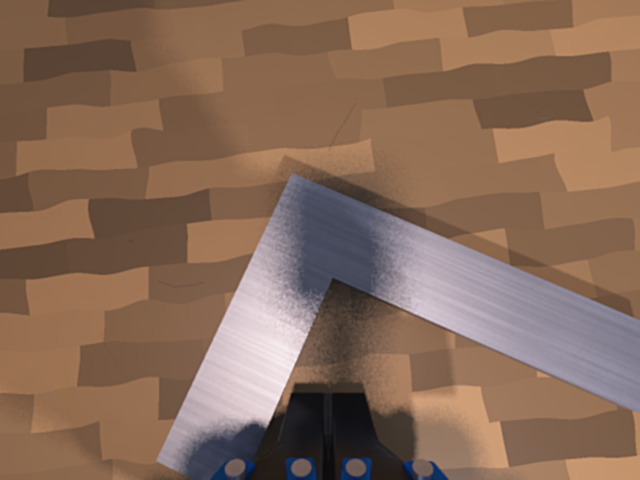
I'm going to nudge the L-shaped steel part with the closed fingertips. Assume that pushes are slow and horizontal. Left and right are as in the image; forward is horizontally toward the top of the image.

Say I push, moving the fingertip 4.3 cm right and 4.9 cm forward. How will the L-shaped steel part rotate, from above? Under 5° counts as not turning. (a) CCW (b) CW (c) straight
a
